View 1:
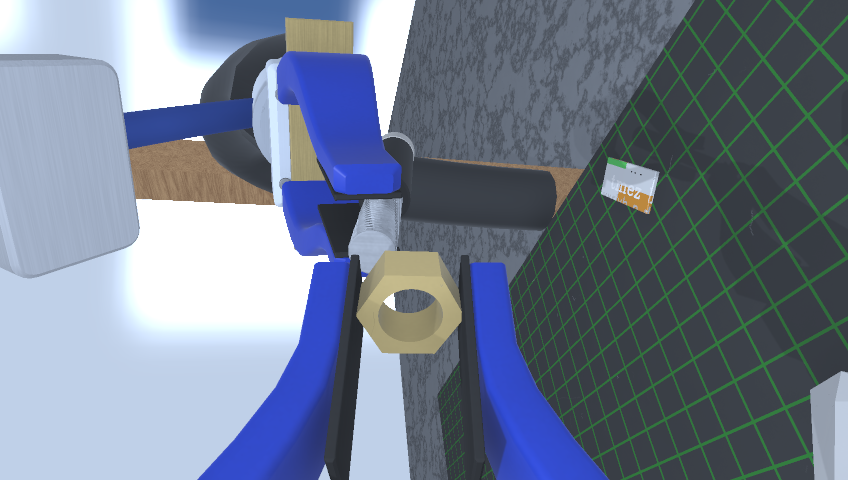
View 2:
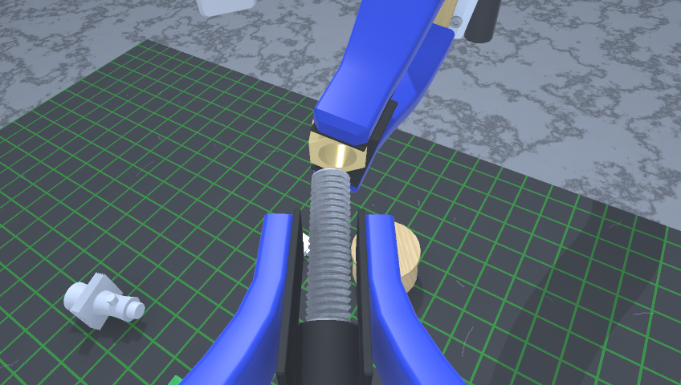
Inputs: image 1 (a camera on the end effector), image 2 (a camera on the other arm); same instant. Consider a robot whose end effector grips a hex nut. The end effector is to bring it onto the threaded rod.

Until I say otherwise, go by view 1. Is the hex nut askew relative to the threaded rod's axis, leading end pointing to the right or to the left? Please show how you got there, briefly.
Leading end at [409, 288]
10 mm back along its center line: [411, 321]
If it were straight, that would be at [407, 316]
The difference has a component of 4.1 px to the right
At about 6.02 px/mm, that's 4.1 / 6.02 = 0.7 mm
Its back end leans asin(0.7 / 10) = 4° that way, so its leading end points to the left
Answer: Left

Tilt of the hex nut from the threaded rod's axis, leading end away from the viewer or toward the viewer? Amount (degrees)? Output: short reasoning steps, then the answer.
If it were straight, the hex nut would be seen about 27° from end-on
It's seen about 33° from end-on
Its back end leans 33 - 27 = 6° away from the viewer, so its leading end points toward the viewer
Answer: 6° toward

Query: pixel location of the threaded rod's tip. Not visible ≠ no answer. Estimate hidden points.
[371, 253]

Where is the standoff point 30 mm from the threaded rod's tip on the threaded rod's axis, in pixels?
[353, 333]

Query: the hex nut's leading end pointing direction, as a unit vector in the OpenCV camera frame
[-0.06, -0.47, 0.88]

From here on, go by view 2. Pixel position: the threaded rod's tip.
[330, 177]

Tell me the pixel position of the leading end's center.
[337, 156]

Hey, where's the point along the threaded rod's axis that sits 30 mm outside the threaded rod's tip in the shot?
[332, 86]

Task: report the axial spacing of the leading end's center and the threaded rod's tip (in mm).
11.6

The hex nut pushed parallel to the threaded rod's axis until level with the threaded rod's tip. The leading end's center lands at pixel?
[337, 192]

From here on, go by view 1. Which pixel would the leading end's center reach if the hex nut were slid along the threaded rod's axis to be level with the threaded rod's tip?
[410, 262]

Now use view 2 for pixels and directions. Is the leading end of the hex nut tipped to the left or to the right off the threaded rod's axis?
Left

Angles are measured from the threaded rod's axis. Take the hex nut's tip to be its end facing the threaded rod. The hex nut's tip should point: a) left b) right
b

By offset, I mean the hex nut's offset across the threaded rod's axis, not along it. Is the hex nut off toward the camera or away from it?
away
